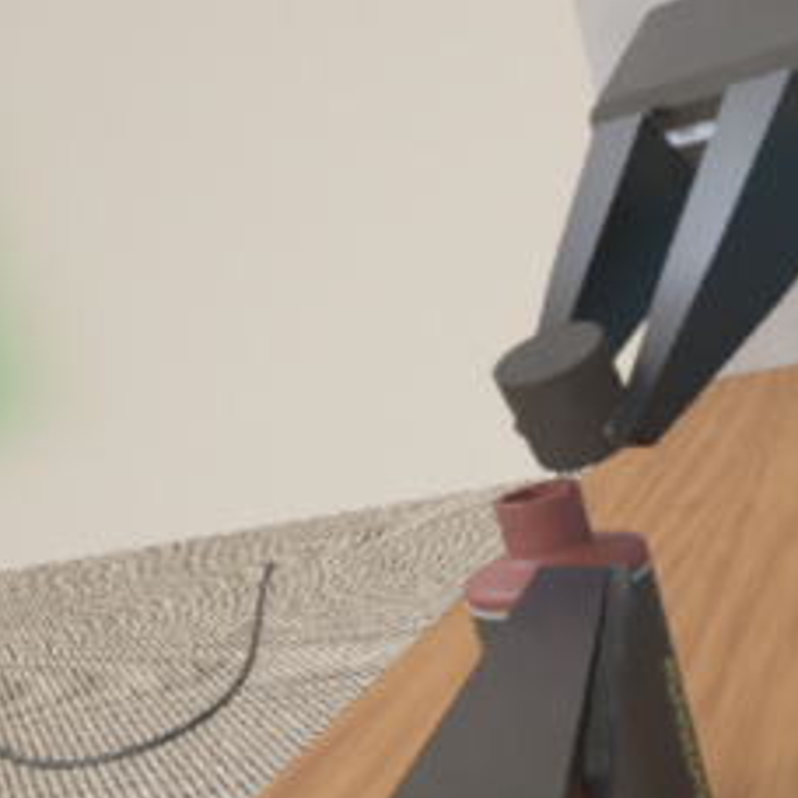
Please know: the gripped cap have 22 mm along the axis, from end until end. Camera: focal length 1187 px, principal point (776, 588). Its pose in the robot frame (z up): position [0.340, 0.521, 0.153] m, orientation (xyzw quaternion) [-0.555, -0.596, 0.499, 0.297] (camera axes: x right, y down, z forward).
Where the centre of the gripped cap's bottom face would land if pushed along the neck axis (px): (595, 465)
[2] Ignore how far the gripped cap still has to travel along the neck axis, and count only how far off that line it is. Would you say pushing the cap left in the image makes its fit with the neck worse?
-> No
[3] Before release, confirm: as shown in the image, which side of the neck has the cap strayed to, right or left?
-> Right
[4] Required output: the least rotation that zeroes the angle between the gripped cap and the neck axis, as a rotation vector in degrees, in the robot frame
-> [-3, -19, 0]
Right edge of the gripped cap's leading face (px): (640, 418)
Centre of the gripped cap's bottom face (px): (588, 440)
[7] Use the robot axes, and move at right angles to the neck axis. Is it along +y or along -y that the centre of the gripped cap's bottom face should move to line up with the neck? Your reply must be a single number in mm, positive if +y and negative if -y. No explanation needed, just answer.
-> -7.5
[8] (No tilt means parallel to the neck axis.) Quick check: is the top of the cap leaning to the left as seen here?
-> Yes.
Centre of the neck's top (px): (535, 491)
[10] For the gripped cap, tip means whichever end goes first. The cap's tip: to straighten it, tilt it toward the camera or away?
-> Toward, by 16°.
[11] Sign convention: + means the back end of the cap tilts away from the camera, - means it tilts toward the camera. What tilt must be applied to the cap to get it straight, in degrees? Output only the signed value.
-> +16
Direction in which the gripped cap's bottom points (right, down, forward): [0.30, 0.75, 0.59]
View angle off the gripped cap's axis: 64 degrees
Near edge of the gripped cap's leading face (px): (599, 464)
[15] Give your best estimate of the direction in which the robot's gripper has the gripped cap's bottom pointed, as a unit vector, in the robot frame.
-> [-0.32, 0.05, -0.95]
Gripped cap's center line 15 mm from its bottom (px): (560, 382)
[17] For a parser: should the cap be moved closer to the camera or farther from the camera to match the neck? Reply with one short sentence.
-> It should be moved closer to the camera.
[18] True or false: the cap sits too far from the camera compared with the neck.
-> True
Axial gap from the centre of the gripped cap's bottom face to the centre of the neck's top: 5.7 mm
